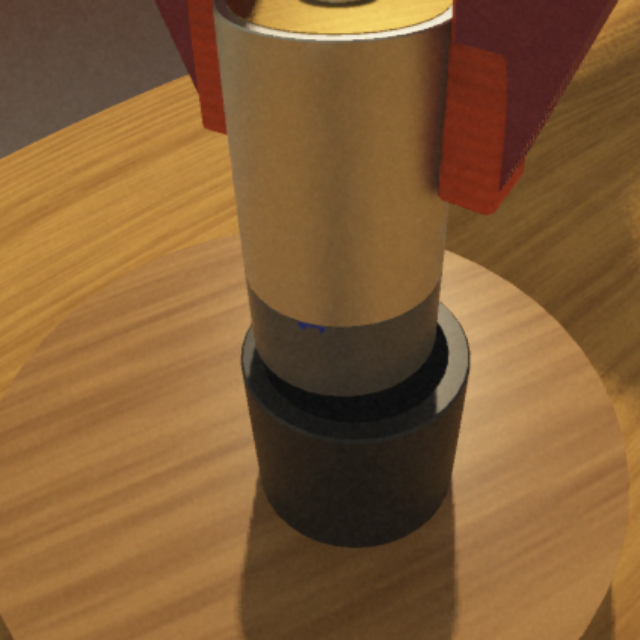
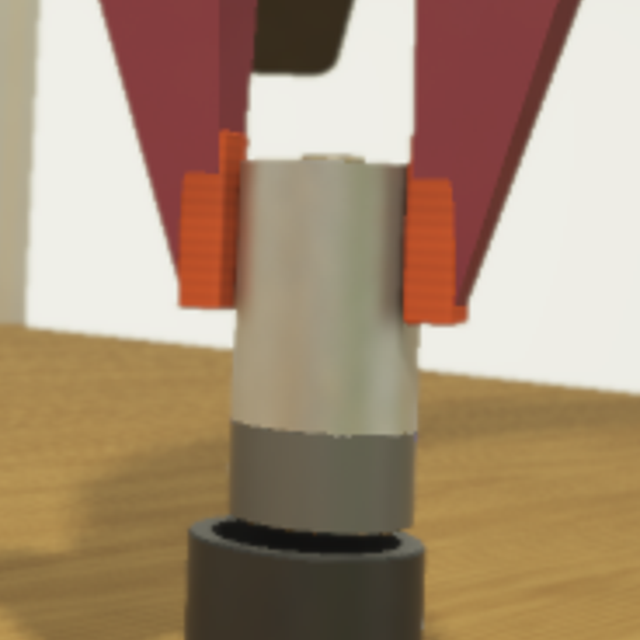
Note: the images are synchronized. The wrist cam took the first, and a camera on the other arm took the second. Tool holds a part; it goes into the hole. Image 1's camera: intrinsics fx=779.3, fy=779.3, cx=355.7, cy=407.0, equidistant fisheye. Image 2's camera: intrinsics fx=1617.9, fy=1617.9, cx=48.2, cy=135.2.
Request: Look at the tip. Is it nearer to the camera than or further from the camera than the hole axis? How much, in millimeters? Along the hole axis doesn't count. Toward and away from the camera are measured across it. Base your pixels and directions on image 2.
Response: Nearer, 1 mm
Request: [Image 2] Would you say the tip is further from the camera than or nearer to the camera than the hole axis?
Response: Nearer
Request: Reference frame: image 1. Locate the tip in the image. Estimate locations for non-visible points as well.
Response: (344, 327)
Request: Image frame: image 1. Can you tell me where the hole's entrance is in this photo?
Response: (355, 348)
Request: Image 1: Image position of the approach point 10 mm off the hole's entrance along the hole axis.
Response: (355, 297)
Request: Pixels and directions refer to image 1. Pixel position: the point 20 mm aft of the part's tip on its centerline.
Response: (342, 215)
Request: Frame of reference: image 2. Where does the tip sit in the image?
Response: (319, 518)
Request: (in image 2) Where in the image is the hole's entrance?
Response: (305, 534)
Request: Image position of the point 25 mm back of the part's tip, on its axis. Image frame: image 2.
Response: (325, 339)
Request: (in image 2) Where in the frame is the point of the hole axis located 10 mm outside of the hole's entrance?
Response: (308, 463)
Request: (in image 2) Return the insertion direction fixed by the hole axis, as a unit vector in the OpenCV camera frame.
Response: [-0.05, 1.00, -0.06]
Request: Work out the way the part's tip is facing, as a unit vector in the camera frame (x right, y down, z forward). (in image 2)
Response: [-0.05, 1.00, -0.06]
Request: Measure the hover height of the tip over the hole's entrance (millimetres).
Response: 3 mm
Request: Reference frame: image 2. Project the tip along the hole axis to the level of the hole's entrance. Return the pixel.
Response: (319, 537)
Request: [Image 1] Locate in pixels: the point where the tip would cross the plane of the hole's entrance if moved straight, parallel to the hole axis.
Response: (344, 340)
